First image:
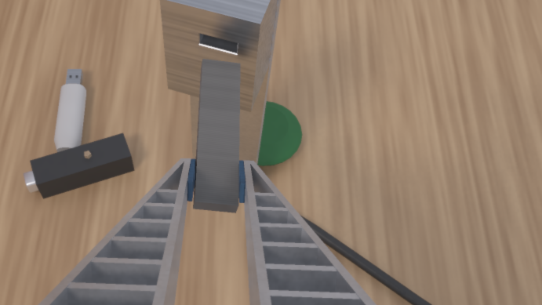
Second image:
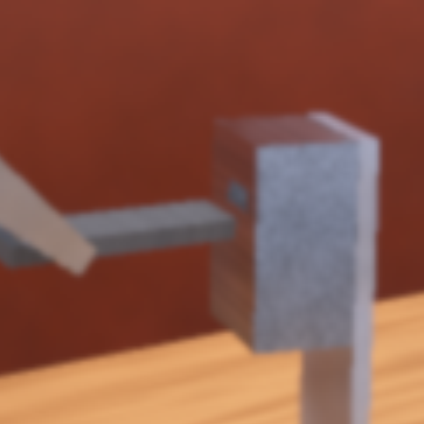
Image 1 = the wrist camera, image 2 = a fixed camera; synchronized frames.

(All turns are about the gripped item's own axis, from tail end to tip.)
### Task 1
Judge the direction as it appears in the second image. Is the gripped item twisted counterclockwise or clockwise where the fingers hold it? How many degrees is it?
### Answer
clockwise, 8°
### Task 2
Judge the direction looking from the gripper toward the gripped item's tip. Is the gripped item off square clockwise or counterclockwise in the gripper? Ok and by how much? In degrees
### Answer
clockwise, 8°
